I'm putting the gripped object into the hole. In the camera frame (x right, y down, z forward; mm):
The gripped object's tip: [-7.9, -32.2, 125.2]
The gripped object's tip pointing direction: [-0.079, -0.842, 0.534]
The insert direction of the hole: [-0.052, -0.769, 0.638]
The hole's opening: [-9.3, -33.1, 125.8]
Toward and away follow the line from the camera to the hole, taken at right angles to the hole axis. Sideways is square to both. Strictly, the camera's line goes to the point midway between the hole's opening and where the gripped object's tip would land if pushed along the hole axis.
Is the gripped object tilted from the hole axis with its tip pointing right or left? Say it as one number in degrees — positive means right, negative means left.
-1.9
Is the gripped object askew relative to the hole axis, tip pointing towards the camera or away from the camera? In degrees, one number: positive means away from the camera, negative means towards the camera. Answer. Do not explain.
-7.2
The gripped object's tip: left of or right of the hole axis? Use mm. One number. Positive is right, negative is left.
1
